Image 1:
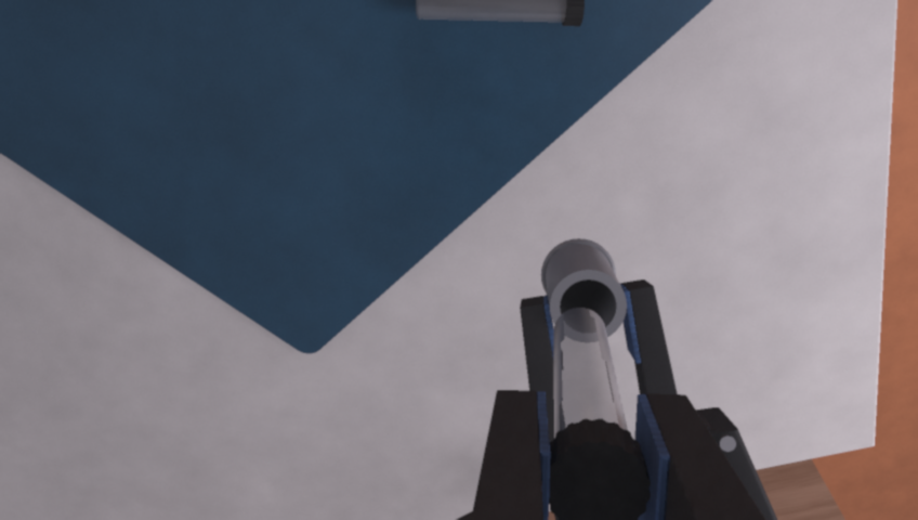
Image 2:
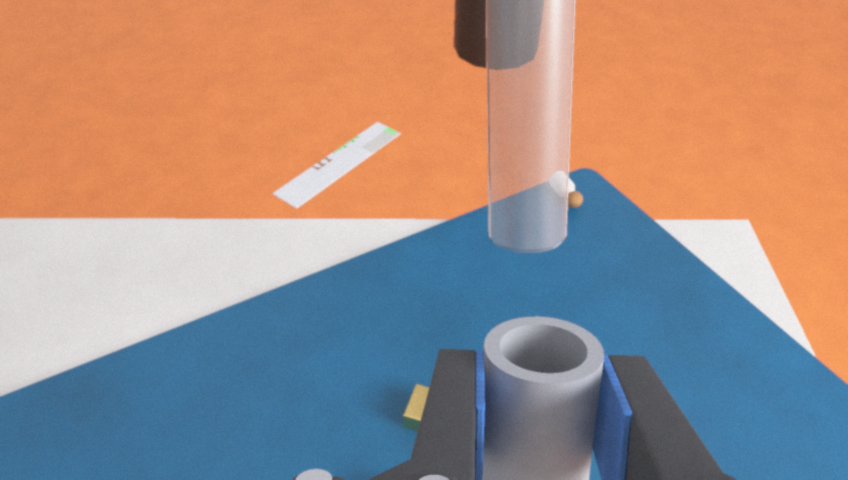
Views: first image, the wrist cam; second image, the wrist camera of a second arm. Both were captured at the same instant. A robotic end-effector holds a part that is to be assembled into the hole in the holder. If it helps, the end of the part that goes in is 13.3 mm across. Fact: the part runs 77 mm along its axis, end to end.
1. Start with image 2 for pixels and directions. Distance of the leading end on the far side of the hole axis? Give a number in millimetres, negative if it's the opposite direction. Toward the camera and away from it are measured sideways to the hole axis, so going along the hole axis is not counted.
0
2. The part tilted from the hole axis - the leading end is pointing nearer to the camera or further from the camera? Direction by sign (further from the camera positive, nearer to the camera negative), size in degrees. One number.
0
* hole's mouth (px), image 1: (588,306)
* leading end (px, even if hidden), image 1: (579,331)
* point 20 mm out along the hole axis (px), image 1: (595,329)
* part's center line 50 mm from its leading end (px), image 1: (588,415)
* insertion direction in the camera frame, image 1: [0.07, -0.23, 0.97]
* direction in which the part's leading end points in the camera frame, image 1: [0.12, -0.23, 0.97]
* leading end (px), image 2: (527,238)
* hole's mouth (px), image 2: (543,347)
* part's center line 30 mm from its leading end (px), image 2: (529,62)
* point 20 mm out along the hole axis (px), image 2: (550,250)
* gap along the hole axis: 22 mm
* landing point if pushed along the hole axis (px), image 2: (520,344)
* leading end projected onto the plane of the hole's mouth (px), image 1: (573,306)
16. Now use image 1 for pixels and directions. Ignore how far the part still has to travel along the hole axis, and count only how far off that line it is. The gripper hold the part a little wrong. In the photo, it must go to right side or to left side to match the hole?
Right side
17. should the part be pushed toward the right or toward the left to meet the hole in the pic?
toward the right
